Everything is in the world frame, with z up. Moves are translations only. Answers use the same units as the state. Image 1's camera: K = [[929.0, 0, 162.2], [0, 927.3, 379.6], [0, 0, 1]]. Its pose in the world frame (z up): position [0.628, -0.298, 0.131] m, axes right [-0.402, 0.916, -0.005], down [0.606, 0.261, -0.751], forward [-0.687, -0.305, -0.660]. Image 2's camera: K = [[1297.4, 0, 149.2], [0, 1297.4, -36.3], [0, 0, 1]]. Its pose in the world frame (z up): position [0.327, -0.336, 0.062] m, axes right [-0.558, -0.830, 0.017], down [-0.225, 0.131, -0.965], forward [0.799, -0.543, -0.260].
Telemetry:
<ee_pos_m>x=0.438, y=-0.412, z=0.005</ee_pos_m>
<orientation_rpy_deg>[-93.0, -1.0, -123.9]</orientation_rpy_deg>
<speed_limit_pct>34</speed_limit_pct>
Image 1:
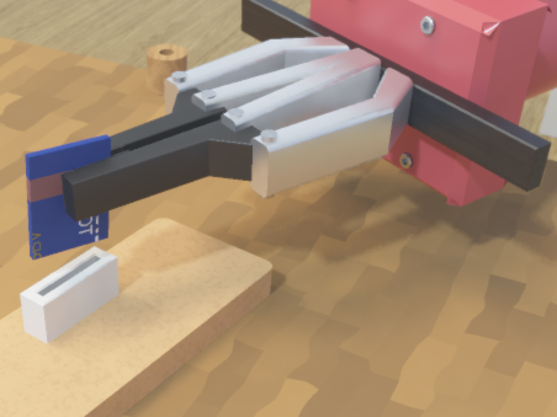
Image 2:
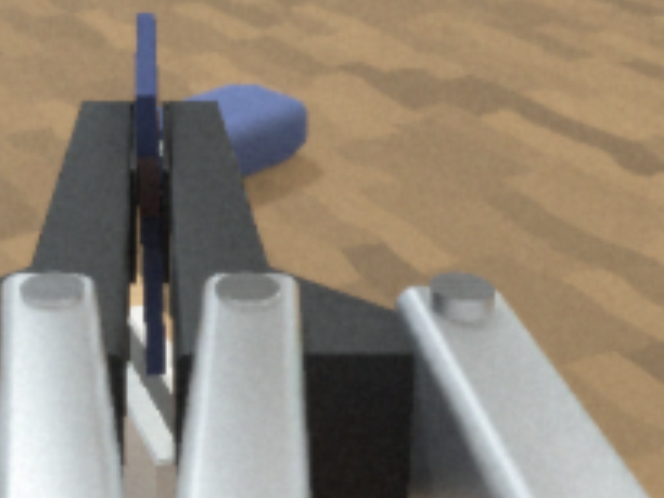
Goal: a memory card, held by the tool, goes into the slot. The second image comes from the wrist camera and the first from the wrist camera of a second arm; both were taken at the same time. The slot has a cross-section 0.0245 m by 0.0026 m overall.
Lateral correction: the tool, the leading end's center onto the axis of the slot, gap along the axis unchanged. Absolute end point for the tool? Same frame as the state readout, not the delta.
x=0.439, y=-0.412, z=0.005
